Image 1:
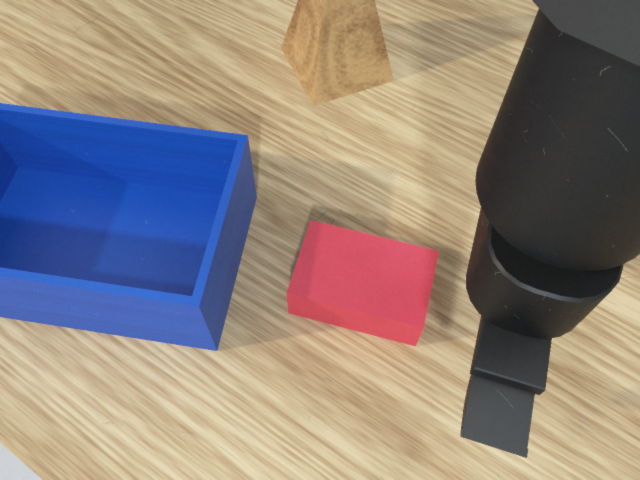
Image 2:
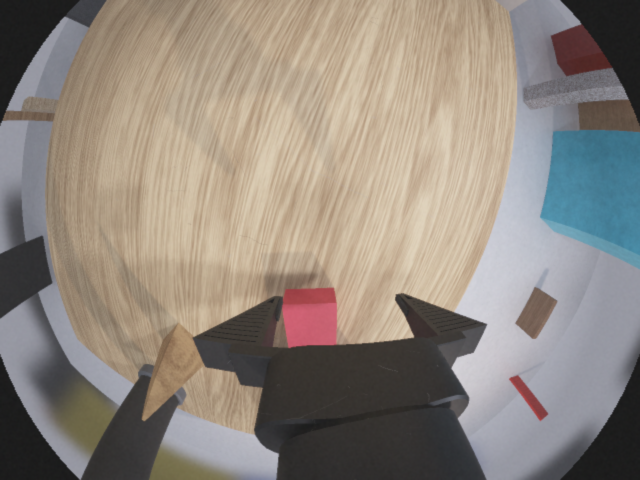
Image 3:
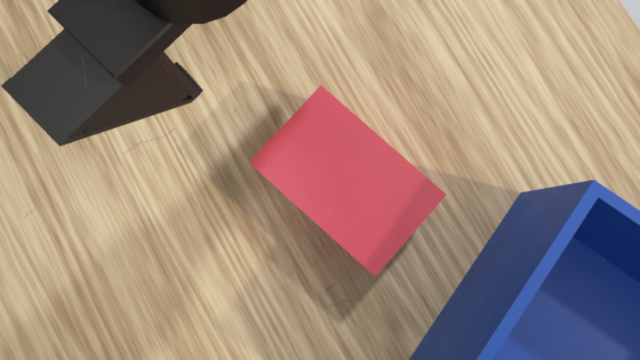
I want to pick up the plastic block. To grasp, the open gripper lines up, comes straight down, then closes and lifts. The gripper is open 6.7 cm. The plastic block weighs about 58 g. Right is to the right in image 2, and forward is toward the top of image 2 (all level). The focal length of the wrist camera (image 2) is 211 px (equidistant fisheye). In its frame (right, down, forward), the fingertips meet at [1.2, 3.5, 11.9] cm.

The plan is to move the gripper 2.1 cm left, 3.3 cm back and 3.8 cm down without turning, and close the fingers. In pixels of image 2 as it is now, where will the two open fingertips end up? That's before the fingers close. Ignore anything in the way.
[267, 308] and [349, 308]

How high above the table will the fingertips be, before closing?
1.5 cm

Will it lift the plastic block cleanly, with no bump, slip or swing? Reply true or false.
true
